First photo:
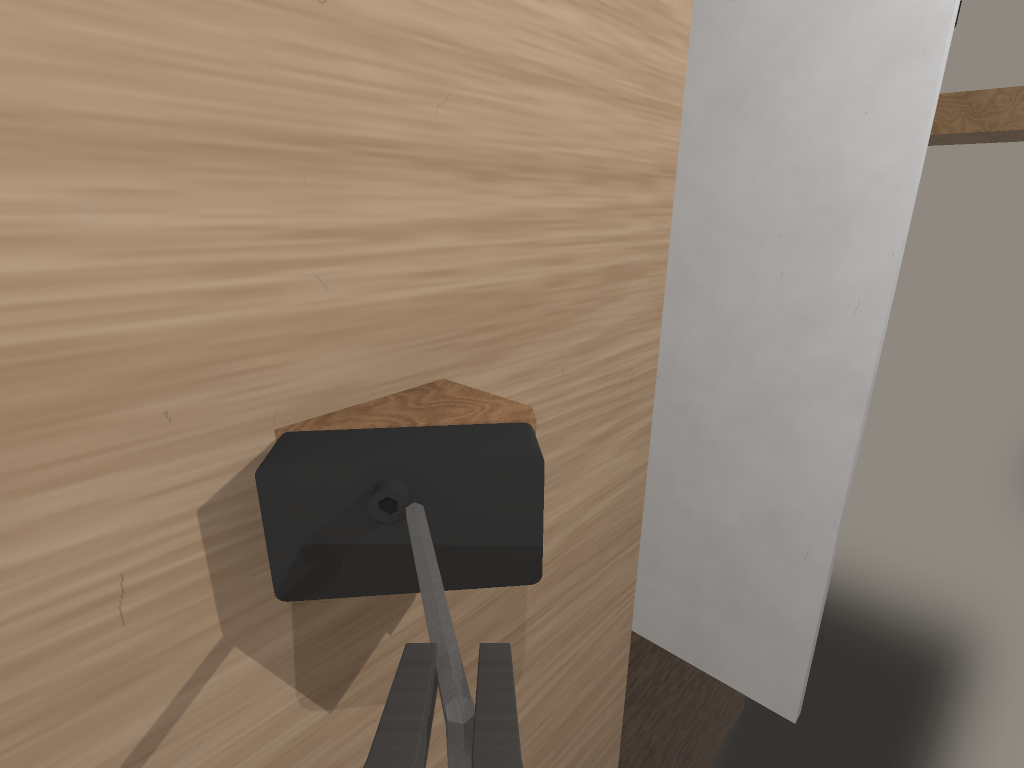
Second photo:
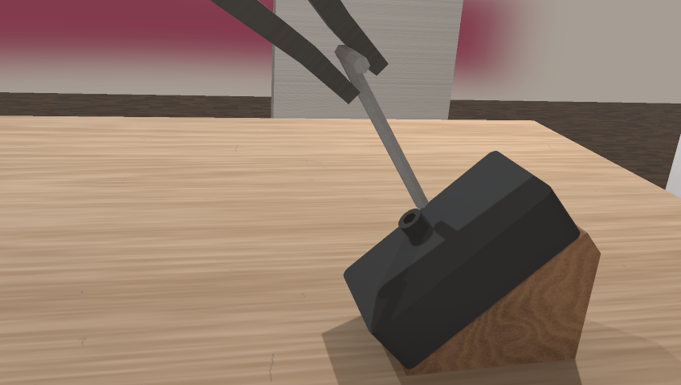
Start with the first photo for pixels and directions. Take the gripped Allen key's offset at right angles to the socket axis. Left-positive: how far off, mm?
-8.8 mm
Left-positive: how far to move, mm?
8.8 mm
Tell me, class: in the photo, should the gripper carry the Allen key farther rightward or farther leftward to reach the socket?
It should carry it farther leftward.
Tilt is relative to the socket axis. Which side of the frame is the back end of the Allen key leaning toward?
Right
